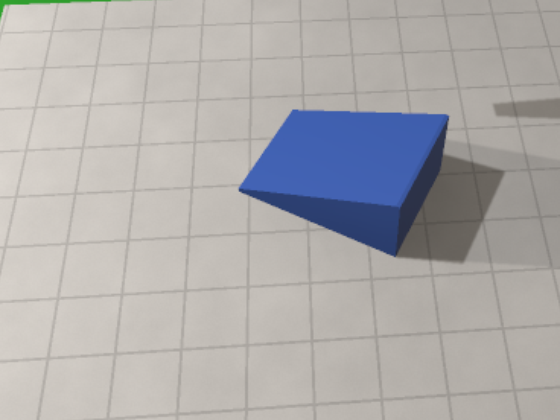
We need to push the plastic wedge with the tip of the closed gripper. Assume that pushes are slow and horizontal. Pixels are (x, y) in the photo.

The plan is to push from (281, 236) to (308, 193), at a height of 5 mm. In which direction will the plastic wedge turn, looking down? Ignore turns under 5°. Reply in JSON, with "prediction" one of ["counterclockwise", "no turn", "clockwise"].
{"prediction": "clockwise"}
